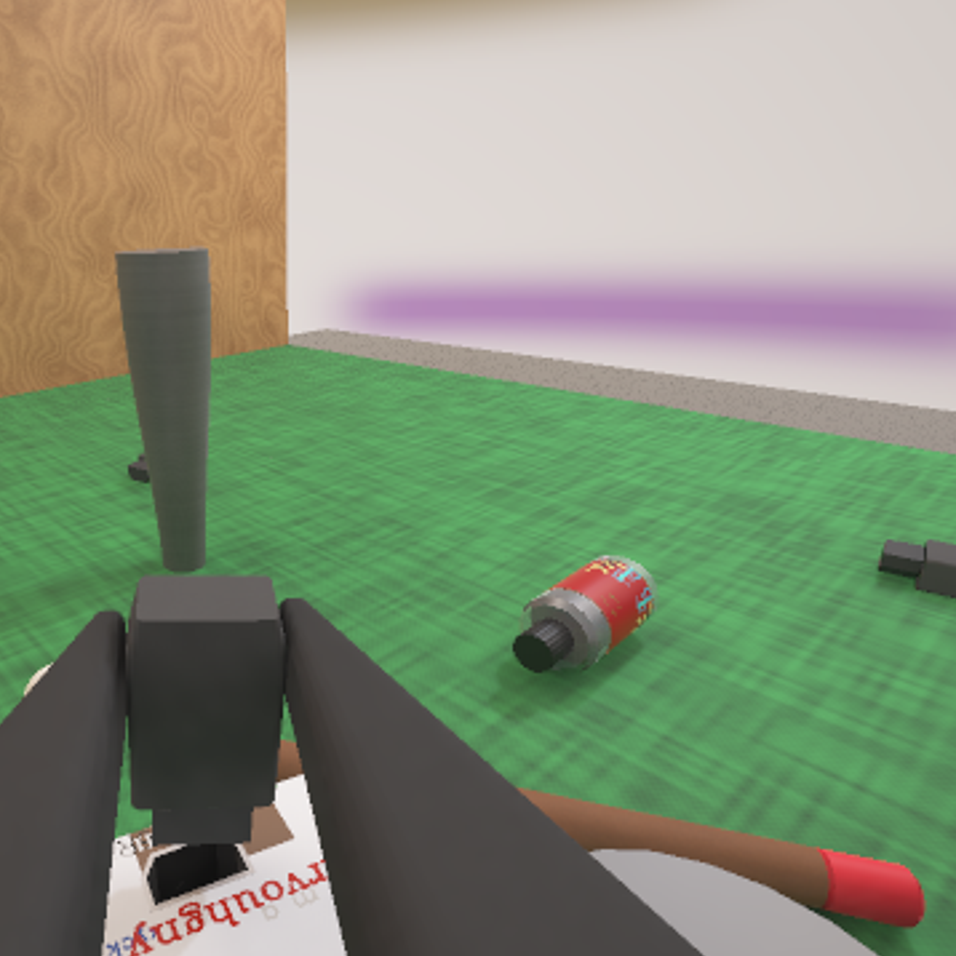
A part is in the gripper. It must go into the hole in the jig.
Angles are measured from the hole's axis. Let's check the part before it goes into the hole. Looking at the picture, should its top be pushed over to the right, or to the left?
Left
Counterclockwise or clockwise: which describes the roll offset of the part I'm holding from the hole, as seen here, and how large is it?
Clockwise, 18.4°.
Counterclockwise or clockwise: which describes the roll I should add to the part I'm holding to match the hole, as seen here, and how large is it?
Counterclockwise, 18.4°.
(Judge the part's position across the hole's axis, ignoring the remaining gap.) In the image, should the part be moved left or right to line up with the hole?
Left
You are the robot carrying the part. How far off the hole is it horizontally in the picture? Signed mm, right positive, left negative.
+1.7 mm
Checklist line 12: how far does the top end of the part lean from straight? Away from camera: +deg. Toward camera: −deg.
-4.4°
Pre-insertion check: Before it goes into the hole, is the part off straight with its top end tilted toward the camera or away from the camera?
Its top end is tilted 4.4° toward the camera.
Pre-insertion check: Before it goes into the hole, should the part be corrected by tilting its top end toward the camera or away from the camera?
Its top end should be tilted 4.4° away from the camera.
